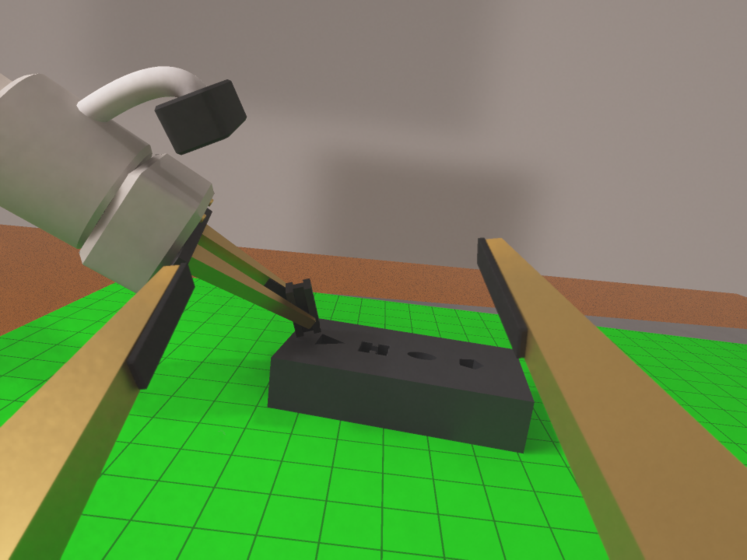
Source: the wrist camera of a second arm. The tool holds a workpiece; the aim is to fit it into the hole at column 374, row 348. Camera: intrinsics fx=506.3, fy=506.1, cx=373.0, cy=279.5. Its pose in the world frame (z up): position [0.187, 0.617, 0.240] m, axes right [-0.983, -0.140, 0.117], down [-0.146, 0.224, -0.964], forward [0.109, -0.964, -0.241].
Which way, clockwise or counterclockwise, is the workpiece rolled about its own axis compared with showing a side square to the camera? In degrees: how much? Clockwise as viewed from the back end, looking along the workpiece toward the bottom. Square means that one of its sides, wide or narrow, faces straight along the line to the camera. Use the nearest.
Clockwise, 3.3°
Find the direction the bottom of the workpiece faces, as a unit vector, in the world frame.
[-0.24, -0.21, -0.95]
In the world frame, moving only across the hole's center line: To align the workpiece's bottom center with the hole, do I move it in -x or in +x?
-x
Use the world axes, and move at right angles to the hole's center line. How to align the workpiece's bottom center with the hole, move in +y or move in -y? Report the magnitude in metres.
+y, 0.0027 m
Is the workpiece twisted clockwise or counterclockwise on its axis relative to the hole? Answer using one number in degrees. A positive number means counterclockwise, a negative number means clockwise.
17.7
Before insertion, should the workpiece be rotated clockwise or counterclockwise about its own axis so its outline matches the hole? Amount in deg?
Clockwise, 17.7°
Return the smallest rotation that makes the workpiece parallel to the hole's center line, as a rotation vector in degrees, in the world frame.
[12, -14, 0]
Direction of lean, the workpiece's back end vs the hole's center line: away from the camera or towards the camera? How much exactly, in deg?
Towards, 10.3°
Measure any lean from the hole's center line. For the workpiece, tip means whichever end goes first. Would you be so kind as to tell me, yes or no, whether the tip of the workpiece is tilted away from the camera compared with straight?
Yes
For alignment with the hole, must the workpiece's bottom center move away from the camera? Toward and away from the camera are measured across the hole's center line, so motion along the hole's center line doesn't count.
No
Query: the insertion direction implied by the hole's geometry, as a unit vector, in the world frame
[0.00, 0.00, -1.00]
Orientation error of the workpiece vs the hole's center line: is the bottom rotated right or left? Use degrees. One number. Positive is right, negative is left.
15.5
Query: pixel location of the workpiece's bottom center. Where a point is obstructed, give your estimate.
[308, 328]
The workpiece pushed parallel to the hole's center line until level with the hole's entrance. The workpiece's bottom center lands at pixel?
[307, 335]
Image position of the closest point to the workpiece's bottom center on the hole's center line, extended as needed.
[375, 341]
